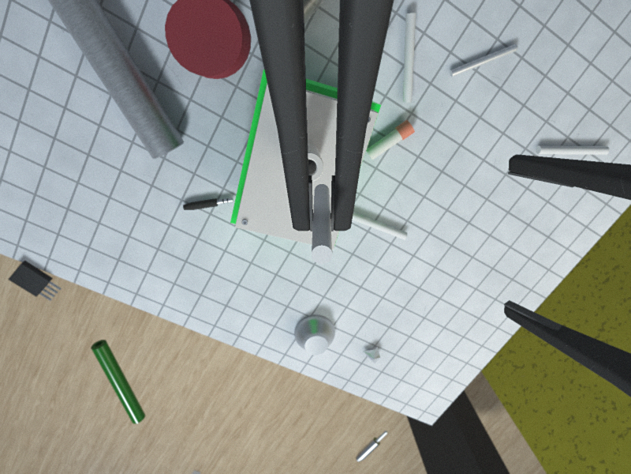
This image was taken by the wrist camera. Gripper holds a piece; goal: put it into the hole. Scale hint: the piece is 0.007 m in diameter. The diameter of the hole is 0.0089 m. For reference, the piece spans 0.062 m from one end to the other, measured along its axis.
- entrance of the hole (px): [308, 167]
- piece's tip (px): [321, 191]
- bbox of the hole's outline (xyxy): [300, 159, 316, 175]
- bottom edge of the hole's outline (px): [308, 175]
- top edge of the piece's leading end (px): [321, 183]
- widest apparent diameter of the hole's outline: 16 px
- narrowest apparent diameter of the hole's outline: 16 px
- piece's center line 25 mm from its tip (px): [321, 211]
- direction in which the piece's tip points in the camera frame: [0.01, -0.44, 0.90]
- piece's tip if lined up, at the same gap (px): [314, 189]
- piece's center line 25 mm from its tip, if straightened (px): [327, 209]
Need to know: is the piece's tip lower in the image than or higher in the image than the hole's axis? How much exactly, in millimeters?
0.9 mm lower
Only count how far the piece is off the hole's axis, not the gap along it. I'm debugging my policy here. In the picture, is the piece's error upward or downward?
Downward
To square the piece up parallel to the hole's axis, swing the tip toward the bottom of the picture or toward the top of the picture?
down
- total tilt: 6°
